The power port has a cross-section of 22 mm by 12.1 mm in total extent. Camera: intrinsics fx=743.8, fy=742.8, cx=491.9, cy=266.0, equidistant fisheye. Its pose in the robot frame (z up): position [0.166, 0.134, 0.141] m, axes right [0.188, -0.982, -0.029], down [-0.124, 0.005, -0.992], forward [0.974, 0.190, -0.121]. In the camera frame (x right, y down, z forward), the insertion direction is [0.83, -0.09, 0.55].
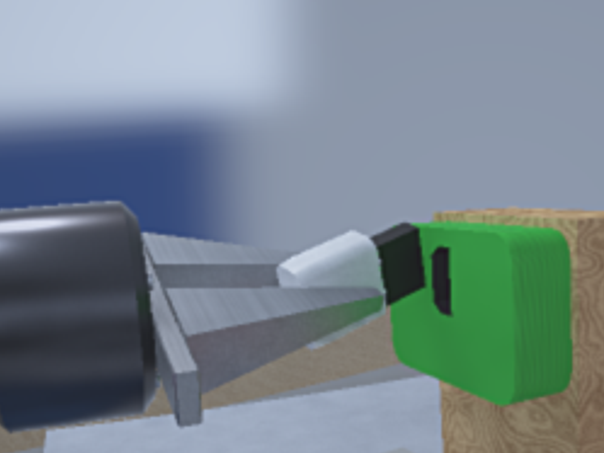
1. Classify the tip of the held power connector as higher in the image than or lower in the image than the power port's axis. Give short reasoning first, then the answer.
Tip at (411, 252), power port at (441, 280)
Gap along the axis ≈ 3.8 mm
Pushed straight in, it lands at (422, 251)
Its miss has a component of 31.1 px toward the top of the picture
Scale that way ≈ 3.07 px/mm
Offset = 31.1 / 3.07 = 10.1 mm
Final answer: Higher
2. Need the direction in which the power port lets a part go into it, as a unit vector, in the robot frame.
[0.70, -0.71, 0.00]
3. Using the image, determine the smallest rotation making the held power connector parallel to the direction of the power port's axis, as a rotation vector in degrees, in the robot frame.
[12, 12, -8]
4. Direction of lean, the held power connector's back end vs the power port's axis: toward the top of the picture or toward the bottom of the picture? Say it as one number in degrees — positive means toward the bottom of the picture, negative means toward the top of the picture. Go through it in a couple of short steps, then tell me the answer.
Tip at (411, 252)
20 mm back along its center line: (363, 275)
If it were straight, that would be at (356, 257)
The difference has a component of 18.9 px toward the bottom of the picture
At about 3.16 px/mm, that's 18.9 / 3.16 = 6.0 mm
Its back end leans asin(6.0 / 20) = 17° that way, so its tip points toward the top of the picture
Final answer: 17
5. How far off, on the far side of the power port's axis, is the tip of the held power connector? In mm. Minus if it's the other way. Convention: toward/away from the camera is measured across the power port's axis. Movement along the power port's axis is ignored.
10.9
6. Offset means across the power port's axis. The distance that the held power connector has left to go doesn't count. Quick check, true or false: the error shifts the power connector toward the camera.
False
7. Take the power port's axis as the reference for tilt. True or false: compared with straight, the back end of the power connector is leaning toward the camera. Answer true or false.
true
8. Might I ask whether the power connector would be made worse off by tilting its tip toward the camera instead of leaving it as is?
No
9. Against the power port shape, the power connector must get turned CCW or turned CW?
CCW
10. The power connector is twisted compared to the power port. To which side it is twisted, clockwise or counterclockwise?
Clockwise
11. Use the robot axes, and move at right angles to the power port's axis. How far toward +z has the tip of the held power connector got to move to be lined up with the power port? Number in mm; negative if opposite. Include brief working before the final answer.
Move toward the bottom of the picture ≈ 10.1 mm, along [-0.09, -0.09, -0.99]
Move further from the camera ≈ -10.9 mm, along [0.71, 0.69, -0.13]
z: 10.1 × -0.99 + -10.9 × -0.13 = -8.6 mm
Final answer: -8.6
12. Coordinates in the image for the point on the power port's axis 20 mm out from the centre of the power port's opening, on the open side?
(384, 286)
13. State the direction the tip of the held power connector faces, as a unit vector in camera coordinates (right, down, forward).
[0.71, -0.38, 0.60]
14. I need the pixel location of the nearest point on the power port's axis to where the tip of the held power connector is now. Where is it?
(430, 281)
